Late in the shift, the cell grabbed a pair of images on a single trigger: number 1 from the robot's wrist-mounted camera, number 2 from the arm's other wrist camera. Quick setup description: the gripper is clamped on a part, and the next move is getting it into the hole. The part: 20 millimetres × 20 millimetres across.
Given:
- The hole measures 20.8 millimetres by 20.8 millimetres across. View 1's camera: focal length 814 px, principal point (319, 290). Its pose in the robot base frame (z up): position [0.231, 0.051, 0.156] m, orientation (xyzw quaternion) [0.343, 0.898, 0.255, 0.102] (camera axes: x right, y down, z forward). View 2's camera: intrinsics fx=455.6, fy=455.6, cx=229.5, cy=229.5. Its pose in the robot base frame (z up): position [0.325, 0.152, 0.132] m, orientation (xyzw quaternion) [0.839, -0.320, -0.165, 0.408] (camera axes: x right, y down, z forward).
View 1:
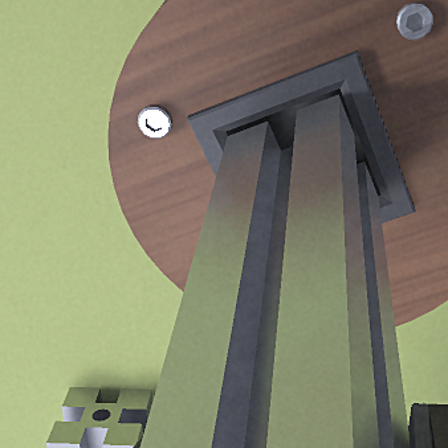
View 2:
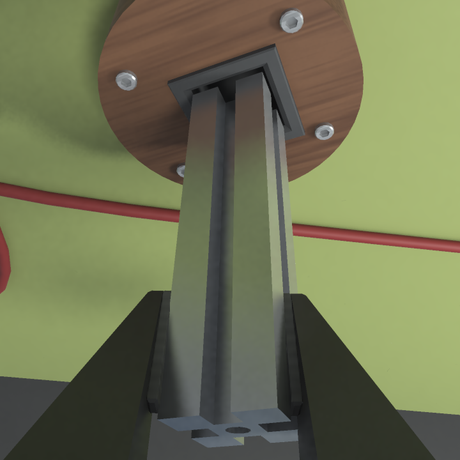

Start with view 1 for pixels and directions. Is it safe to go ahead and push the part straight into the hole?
Yes. It's lined up and straight, so push it straight in.
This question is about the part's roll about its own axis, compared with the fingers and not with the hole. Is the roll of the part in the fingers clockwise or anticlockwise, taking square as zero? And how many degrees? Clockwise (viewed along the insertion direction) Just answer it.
Anticlockwise, 22°
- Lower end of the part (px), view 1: (304, 167)
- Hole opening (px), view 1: (304, 167)
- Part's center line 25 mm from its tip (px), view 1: (300, 236)
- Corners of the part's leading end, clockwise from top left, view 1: (227, 136), (338, 94), (378, 198), (273, 234)
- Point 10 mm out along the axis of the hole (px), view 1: (303, 192)
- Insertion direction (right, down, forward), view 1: [0.01, -0.53, 0.85]
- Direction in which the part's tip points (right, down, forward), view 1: [0.01, -0.53, 0.85]
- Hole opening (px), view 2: (239, 111)
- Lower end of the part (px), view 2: (239, 112)
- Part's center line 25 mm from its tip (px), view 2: (239, 175)
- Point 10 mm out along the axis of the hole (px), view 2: (239, 135)
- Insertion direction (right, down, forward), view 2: [0.02, -0.79, 0.61]
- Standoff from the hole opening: 0.2 mm
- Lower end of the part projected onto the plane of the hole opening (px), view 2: (239, 111)
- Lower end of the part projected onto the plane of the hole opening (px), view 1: (304, 167)
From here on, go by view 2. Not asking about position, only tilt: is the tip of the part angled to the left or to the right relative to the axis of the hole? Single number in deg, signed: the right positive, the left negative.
0
